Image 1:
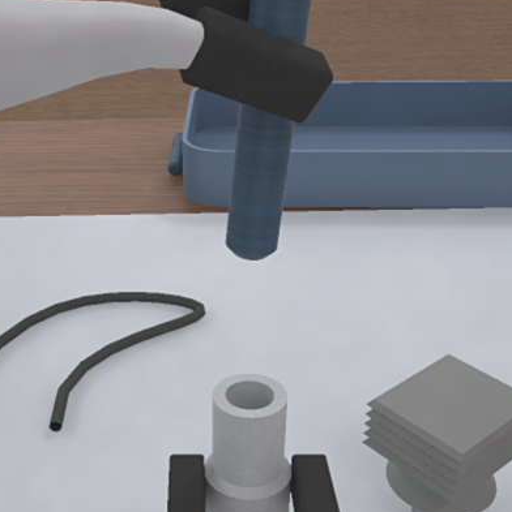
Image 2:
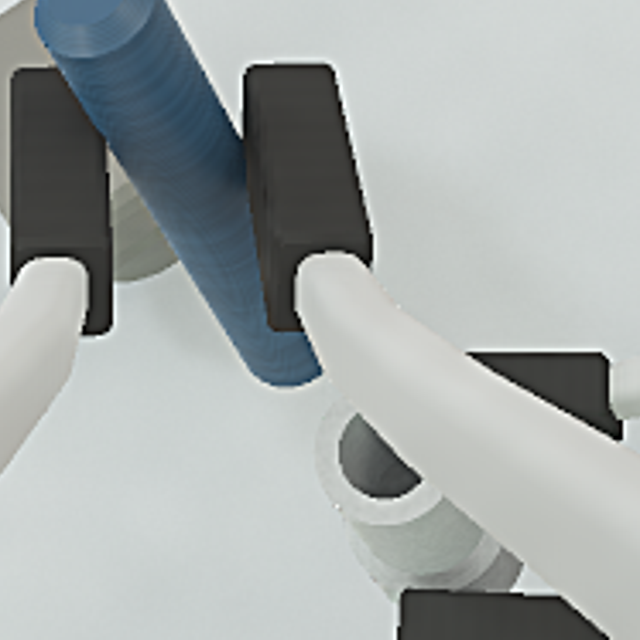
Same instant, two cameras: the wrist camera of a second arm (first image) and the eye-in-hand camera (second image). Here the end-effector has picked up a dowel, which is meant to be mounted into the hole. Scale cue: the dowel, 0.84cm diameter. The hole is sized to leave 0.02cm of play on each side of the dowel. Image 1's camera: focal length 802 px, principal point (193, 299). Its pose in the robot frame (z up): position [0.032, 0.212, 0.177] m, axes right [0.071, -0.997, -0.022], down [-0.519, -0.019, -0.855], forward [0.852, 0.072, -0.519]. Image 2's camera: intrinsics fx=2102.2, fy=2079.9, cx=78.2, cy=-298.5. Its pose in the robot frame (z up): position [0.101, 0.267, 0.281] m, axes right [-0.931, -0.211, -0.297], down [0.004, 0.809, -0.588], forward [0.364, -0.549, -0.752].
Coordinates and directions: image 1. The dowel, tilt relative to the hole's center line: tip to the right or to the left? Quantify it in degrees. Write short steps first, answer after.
Tip at (250, 253)
30 mm back along its center line: (273, 65)
If it were straight, that would be at (255, 65)
The difference has a component of 17.8 px to the right
At about 6.96 px/mm, that's 17.8 / 6.96 = 2.6 mm
Its back end leans asin(2.6 / 30) = 5° that way, so its tip points to the left
Answer: Left, 5°
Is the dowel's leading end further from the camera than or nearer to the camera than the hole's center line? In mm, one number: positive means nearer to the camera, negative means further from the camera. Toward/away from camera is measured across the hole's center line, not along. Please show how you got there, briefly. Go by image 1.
Image 1: tip at (250, 253), hole at (249, 394)
Image 2: tip at (295, 346), hole at (385, 450)
Let g be the gap along the axis, d the offset away from image 1's camera, and s the offset to the right in image 1
s ≈ -0.6 mm
In image 1 it looks 22.8 mm out along the axis: 0.81 g + 0.59 d = 22.8
In image 2 it looks -1.2 mm across the axis (right is positive): -0.74 d + 0.67 s = -1.2
Solving: g = 27.4 mm, d = 1.1 mm
Answer: -1.1
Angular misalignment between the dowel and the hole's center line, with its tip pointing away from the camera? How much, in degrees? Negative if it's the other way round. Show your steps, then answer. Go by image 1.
If it were straight, the dowel would be seen about 64° from end-on
It's seen about 66° from end-on
Its back end leans 66 - 64 = 2° further from the camera, so its tip points nearer to the camera
Answer: -2
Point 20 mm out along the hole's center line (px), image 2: (331, 373)
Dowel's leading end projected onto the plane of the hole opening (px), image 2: (372, 455)
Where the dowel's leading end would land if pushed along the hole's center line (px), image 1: (246, 390)
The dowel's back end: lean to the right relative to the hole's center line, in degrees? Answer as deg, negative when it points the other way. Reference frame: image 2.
0
